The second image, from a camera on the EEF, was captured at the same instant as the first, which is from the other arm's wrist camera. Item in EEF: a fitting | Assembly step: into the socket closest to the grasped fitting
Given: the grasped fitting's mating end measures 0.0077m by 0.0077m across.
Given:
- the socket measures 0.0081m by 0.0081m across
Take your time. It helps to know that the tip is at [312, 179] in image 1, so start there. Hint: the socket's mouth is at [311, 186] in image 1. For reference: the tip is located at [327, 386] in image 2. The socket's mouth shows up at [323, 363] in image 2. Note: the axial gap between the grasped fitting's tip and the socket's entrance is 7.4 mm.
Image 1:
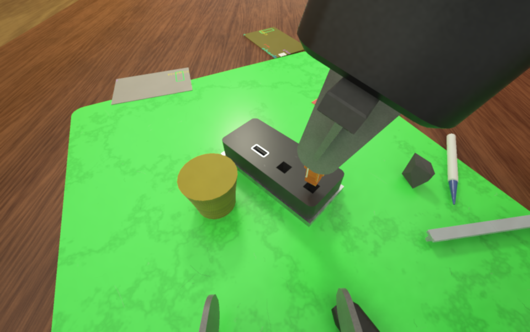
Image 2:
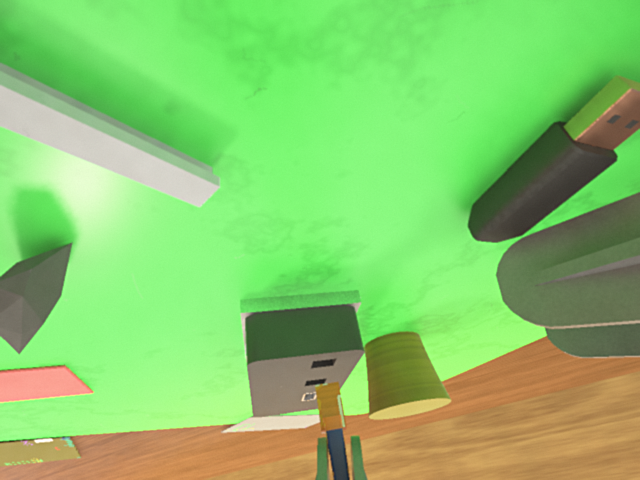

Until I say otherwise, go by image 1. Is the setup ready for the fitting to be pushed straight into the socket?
No. Twist the fitting 9° clockwise, as seen from its back end. Then guide it straight in.
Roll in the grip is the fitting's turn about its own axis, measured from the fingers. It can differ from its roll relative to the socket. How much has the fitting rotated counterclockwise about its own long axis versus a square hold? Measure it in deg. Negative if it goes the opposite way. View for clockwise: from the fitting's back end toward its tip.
-1
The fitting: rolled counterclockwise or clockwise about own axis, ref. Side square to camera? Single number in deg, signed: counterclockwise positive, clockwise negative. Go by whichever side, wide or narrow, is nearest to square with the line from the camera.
-18
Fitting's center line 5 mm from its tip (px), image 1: [314, 174]
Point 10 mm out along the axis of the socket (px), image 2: [328, 394]
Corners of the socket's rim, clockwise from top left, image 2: [313, 361], [337, 358], [333, 365], [310, 368]
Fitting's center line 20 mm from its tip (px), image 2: [337, 455]
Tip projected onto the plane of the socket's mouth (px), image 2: [323, 363]
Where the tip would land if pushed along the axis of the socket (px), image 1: [311, 186]
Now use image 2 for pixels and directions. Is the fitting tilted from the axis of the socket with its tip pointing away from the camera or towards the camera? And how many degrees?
0°
